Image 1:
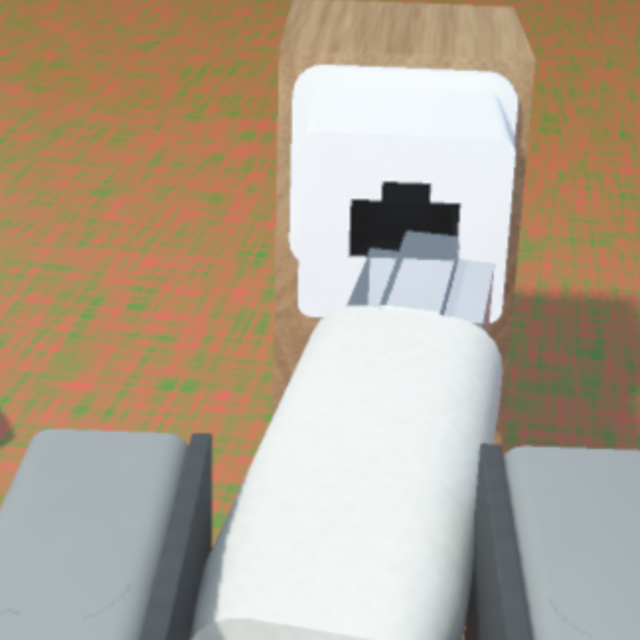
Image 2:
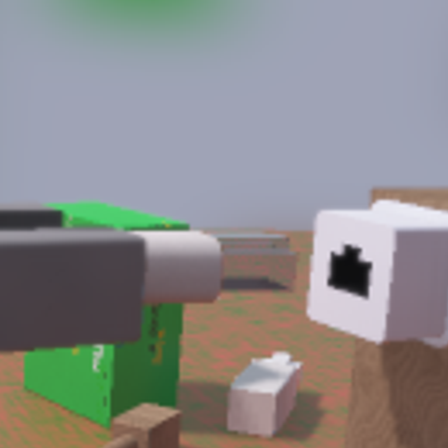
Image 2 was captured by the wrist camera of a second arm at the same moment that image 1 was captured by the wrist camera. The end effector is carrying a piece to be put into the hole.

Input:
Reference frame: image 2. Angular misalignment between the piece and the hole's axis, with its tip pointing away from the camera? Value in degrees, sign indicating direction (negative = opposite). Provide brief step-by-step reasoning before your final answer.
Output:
Tip at (281, 265)
20 mm back along its center line: (179, 266)
If it were straight, that would be at (189, 269)
The difference has a component of 11.1 px farther from the camera
At about 3.16 px/mm, that's 11.1 / 3.16 = 3.5 mm
Its rear end leans asin(3.5 / 20) = 10° that way, so its tip points closer to the camera
Final answer: -10
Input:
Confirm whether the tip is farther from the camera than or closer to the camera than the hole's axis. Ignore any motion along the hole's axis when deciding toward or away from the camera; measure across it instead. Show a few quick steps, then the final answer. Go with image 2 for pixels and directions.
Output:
Image 2: tip at (281, 265), hole at (349, 274)
Image 1: tip at (430, 286), hole at (404, 230)
Let g be the gap along the axis, d the offset away from image 2's camera, and s the offset downward in image 2
s ≈ -2.3 mm
In image 2 it looks 12.0 mm out along the axis: 0.75 g + 0.66 d = 12.0
In image 1 it looks 2.2 mm across the axis (right is positive): -0.99 d + 0.12 s = 2.2
Solving: g = 18.2 mm, d = -2.5 mm
Final answer: Closer
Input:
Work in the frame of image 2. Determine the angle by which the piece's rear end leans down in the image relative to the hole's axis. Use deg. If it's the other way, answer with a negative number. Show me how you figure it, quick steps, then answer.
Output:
Tip at (281, 265)
20 mm back along its center line: (179, 266)
If it were straight, that would be at (189, 269)
The difference has a component of 4.1 px up in the image
At about 5.8 px/mm, that's 4.1 / 5.8 = 0.7 mm
Its rear end leans asin(0.7 / 20) = 2° that way, so its tip points down in the image
Final answer: -2
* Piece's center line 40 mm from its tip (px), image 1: (343, 575)
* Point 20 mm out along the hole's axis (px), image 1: (408, 321)
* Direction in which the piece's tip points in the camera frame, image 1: [0.18, -0.31, 0.93]
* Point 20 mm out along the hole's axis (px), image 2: (266, 279)
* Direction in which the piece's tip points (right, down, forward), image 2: [0.91, -0.01, 0.41]
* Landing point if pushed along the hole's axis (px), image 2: (357, 262)
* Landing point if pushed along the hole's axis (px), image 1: (423, 207)
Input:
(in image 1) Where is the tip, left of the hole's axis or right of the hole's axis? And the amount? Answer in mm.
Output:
Right, 2.3 mm
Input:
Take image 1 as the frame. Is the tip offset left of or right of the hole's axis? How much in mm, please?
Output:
Right, 2.3 mm
